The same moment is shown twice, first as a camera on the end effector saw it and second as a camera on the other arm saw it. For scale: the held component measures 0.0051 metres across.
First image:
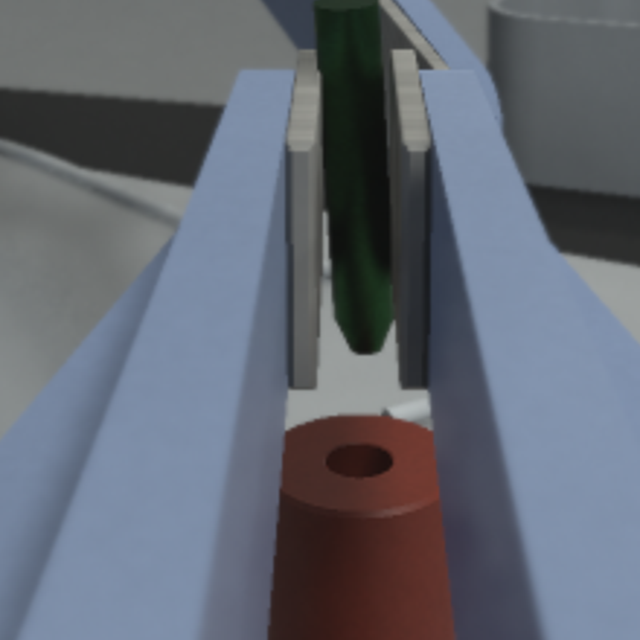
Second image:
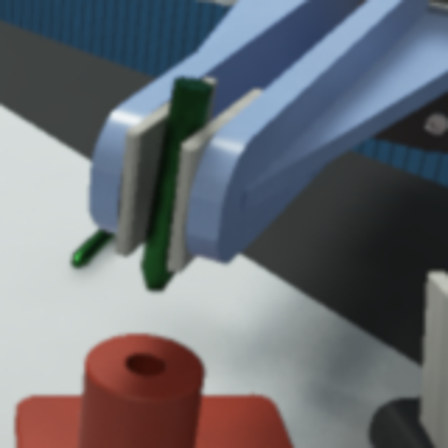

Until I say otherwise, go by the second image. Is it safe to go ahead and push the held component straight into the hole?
No. Tilt the held component's rear end 4 degrees to the left, pivoting on its tip. Move the held component 2 mm toward the viewer. Then guide it straight in.
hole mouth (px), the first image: (359, 459)
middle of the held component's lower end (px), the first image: (366, 347)
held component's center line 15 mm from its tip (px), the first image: (356, 175)
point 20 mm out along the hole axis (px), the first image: (359, 236)
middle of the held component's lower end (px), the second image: (154, 288)
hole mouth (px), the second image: (145, 364)
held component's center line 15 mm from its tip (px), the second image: (173, 187)
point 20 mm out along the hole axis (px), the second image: (159, 235)
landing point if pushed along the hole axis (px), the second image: (147, 356)
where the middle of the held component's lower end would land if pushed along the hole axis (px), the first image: (366, 470)

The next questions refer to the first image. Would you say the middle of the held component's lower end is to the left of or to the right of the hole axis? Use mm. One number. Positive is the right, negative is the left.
1
